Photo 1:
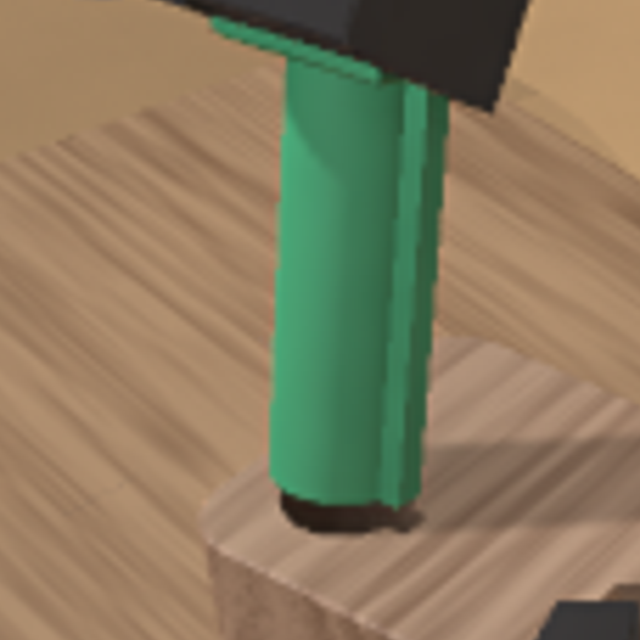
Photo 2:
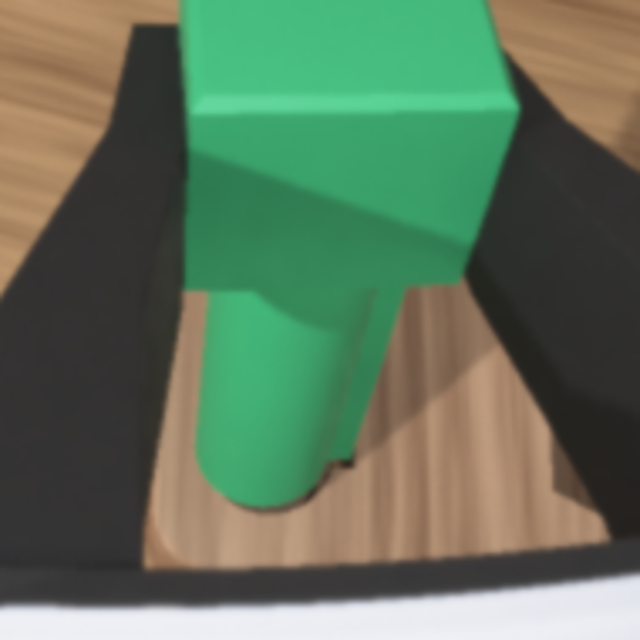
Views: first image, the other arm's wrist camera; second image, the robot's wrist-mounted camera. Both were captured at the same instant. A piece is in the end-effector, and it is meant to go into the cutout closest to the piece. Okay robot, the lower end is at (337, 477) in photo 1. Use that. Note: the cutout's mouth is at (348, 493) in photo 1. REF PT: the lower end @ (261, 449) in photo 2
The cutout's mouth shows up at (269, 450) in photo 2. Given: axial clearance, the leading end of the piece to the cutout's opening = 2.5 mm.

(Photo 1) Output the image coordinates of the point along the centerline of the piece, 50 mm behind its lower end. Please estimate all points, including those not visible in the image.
(356, 150)

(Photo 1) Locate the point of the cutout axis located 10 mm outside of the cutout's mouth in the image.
(341, 440)

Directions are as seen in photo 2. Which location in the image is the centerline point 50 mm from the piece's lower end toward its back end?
(295, 262)

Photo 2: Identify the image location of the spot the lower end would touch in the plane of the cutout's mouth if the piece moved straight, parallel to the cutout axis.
(259, 452)

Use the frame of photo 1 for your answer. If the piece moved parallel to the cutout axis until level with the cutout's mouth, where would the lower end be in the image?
(339, 490)

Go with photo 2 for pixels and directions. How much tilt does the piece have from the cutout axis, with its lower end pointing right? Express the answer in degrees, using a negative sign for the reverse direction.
1.1

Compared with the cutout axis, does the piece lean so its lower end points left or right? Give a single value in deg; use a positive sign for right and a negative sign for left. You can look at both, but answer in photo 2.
1.1

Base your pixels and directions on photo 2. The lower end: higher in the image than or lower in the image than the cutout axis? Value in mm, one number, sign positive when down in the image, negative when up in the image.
0.2

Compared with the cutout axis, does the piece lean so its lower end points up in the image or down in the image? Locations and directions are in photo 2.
Down

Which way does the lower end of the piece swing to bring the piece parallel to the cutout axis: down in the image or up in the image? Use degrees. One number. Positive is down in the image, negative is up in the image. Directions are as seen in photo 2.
-15.2
